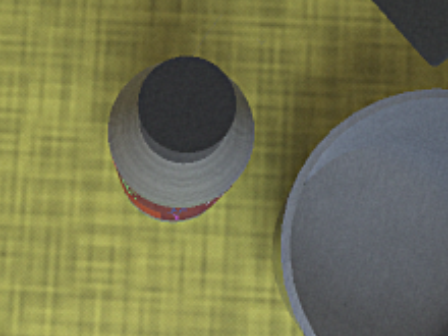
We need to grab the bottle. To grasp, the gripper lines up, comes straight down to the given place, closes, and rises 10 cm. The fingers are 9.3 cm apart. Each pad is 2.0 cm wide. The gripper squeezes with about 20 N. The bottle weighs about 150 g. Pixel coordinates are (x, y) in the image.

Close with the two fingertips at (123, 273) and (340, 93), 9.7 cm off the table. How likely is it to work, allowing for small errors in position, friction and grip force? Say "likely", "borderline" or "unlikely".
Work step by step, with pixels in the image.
Way in: clear.
The fingers overlap it by 1.0 cm from their tips.
They meet a corner or a slope.
That's too steep for friction to hold.
Answer: unlikely
